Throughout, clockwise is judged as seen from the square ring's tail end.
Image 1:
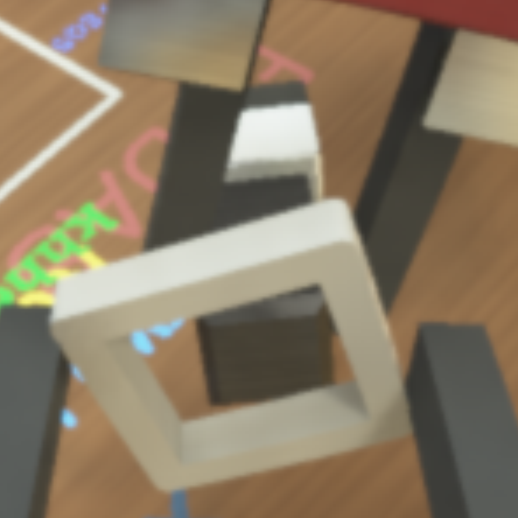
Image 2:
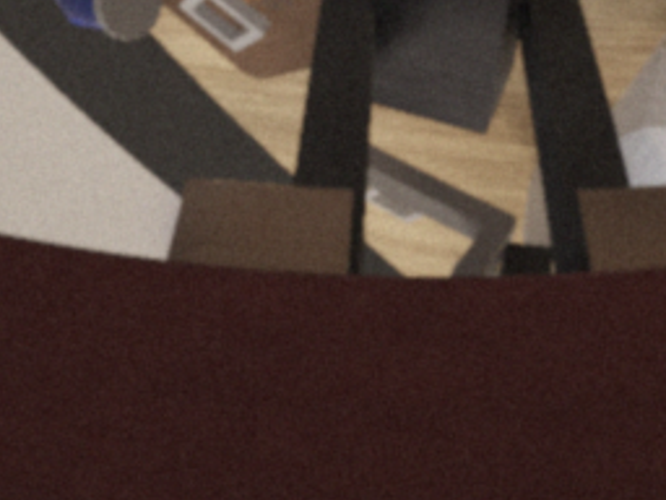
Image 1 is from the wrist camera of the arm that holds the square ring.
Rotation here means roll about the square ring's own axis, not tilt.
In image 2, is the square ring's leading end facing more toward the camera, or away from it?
toward
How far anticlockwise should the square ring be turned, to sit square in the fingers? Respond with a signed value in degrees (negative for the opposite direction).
-23
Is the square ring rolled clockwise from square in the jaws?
no
